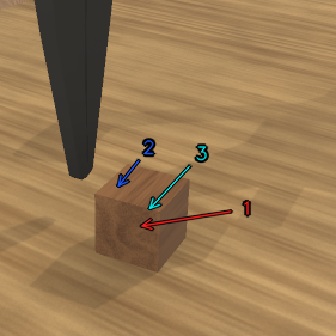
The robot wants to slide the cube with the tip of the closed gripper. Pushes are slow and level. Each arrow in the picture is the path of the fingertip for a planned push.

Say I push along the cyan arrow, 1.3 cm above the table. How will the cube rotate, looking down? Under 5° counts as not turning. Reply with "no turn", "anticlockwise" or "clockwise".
no turn
